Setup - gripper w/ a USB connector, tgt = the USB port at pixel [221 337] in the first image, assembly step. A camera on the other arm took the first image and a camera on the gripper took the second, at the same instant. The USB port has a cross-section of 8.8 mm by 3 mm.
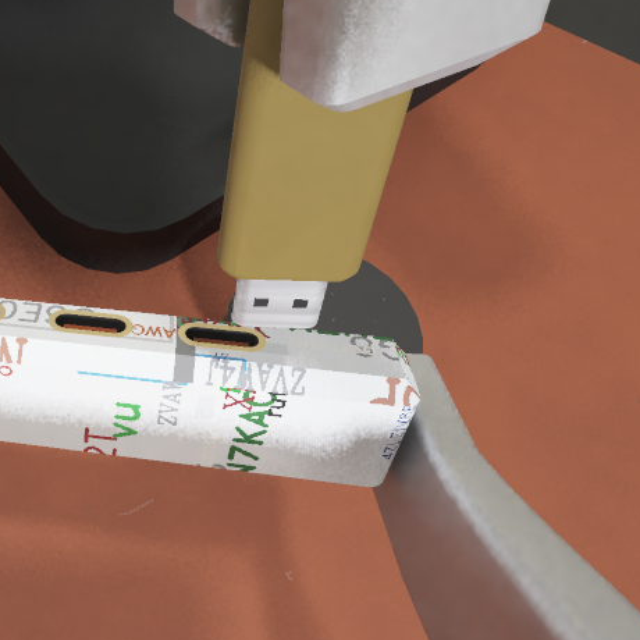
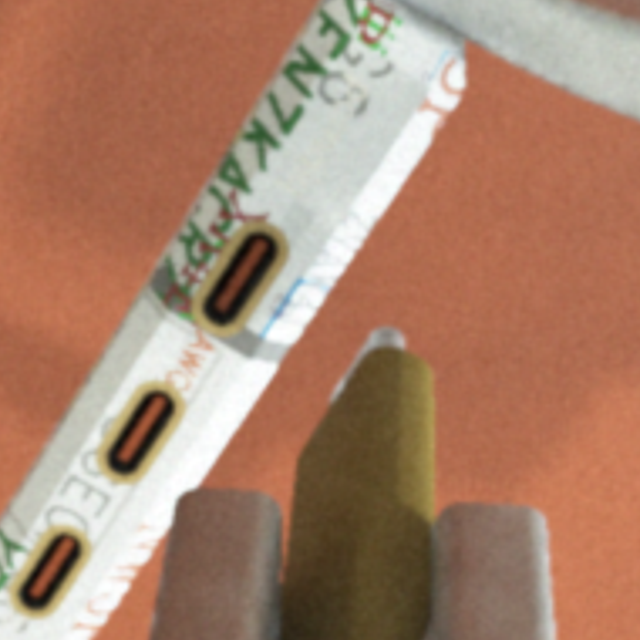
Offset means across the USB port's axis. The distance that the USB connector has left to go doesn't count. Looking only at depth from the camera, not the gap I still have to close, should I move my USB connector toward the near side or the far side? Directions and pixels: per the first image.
Toward the far side.
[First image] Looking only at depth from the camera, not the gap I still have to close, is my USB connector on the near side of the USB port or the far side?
It's on the near side.
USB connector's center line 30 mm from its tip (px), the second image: (352, 615)
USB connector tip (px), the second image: (366, 371)
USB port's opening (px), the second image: (240, 279)
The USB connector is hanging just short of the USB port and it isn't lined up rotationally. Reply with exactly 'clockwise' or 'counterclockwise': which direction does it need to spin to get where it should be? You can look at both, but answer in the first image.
clockwise
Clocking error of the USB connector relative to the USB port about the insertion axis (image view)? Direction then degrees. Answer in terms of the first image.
CCW 3 deg
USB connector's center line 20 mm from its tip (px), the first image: (313, 134)
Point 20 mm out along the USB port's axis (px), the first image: (252, 185)
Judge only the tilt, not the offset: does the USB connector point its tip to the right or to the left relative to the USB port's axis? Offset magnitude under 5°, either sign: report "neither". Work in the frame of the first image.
neither
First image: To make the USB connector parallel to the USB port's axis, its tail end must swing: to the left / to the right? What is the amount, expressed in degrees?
Right, 2°
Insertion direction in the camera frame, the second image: [0.12, -0.45, 0.88]
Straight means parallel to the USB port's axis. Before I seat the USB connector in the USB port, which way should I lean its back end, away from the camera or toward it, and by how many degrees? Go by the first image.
Away from the camera, by 5 degrees.
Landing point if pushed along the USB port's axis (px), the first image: (253, 398)
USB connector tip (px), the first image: (273, 320)
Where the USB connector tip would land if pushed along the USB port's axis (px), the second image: (375, 317)
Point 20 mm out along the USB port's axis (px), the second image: (202, 382)
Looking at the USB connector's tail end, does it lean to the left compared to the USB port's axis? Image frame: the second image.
No
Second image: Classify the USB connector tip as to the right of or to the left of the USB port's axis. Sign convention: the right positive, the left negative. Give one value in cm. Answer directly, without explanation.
+1.09
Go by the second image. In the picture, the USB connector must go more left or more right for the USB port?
More left
